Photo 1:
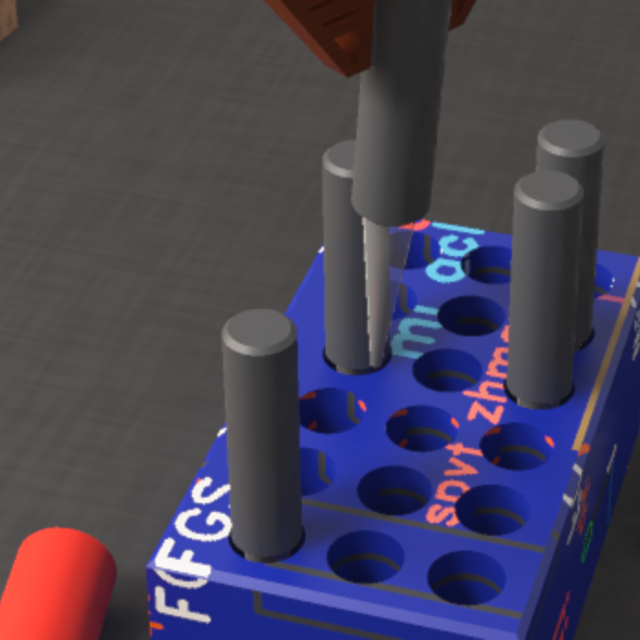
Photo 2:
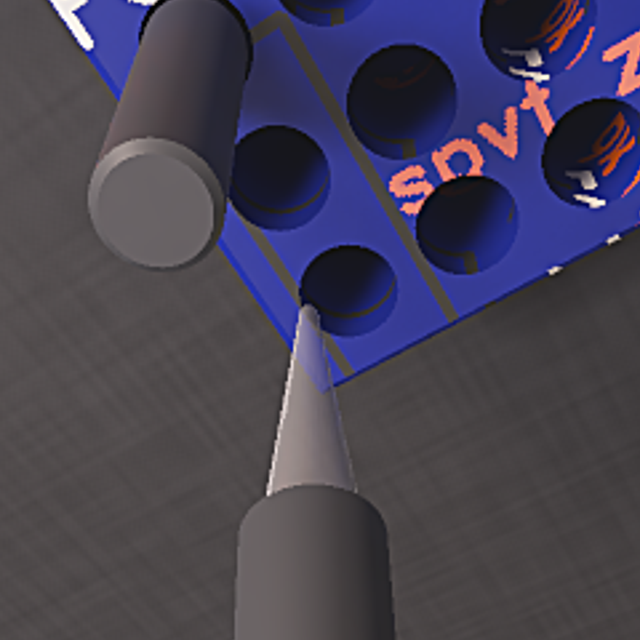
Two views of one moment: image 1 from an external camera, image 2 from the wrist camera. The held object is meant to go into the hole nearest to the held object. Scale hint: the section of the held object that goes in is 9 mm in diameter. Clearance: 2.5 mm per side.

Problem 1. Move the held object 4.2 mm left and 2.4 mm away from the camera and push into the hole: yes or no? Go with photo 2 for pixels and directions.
No. Tilt the held object's back end 5 degrees towards the camera, pivoting on its tip. Then make that move, and guide it straight in.
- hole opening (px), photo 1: [365, 556]
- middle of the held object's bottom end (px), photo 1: [375, 363]
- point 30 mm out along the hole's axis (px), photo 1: [365, 426]
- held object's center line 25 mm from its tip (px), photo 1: [386, 248]
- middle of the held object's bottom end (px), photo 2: [308, 312]
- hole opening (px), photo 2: [277, 179]
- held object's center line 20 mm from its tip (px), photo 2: [311, 432]
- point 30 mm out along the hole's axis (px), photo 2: [270, 286]
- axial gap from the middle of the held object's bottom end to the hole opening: 40.0 mm
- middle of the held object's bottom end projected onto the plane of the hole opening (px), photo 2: [310, 163]
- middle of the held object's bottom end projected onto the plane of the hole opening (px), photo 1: [375, 539]

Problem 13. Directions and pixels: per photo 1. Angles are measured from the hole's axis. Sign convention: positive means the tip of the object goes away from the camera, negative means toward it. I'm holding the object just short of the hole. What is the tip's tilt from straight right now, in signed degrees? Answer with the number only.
3
